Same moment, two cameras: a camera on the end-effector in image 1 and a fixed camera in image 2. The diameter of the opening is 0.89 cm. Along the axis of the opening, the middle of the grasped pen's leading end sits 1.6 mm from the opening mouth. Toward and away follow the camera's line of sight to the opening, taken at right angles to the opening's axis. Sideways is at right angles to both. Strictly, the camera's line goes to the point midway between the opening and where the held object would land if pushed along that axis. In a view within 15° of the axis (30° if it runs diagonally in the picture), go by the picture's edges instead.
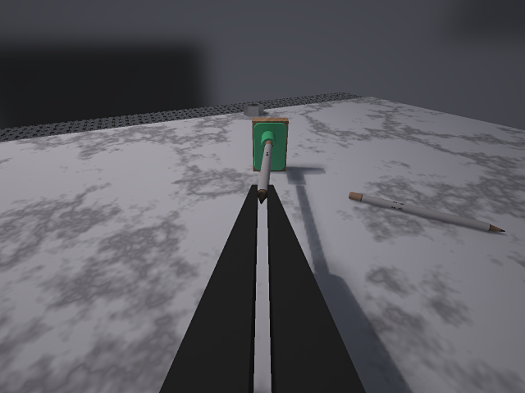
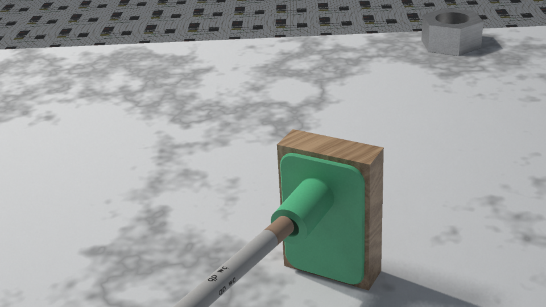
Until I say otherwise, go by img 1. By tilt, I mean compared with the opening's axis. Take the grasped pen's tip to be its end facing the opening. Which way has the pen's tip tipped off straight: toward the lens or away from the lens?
Away from the lens, by 5.0°.

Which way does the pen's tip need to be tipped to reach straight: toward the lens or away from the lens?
Toward the lens, by 5.0°.

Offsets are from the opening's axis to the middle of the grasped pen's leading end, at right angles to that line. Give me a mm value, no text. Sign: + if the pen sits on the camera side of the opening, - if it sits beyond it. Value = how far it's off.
2.7

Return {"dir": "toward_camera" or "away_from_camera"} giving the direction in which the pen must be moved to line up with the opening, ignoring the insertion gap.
{"dir": "away_from_camera"}
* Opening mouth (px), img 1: (268, 145)
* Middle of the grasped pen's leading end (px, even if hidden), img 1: (269, 143)
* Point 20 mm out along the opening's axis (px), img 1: (269, 152)
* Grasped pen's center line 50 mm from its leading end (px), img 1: (266, 159)
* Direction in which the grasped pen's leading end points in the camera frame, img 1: [0.06, -0.47, 0.88]
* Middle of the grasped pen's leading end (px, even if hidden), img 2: (286, 223)
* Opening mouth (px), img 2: (288, 227)
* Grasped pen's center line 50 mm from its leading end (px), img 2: (209, 290)
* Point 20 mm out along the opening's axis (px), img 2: (263, 256)
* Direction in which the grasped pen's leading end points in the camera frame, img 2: [0.53, -0.38, 0.76]
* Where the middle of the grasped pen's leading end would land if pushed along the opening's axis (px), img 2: (288, 221)
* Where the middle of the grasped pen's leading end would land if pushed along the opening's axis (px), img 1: (268, 143)

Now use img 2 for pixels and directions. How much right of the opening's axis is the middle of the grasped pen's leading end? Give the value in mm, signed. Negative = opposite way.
-1.4
